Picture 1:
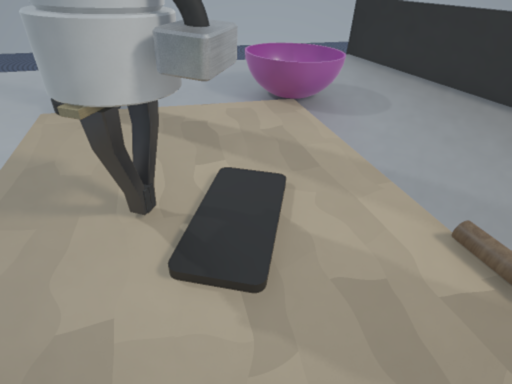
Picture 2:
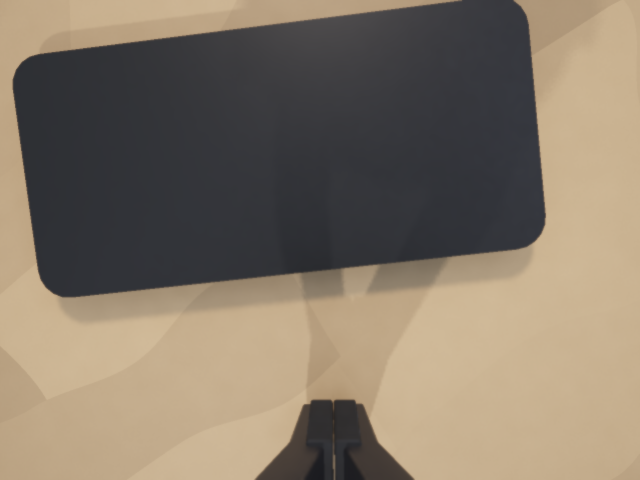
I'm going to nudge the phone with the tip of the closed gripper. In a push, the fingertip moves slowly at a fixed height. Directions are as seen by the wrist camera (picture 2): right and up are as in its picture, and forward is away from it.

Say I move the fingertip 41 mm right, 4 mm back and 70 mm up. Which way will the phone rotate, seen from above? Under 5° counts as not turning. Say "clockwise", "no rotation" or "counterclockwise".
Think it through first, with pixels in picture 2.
The push goes from [333, 428] to [480, 187].
In picture 2, it goes mostly up.
The center of mass is at [278, 153].
The push's line passes right of the center of mass.
Pushing up, right of the center of mass, turns it counterclockwise.
Answer: counterclockwise
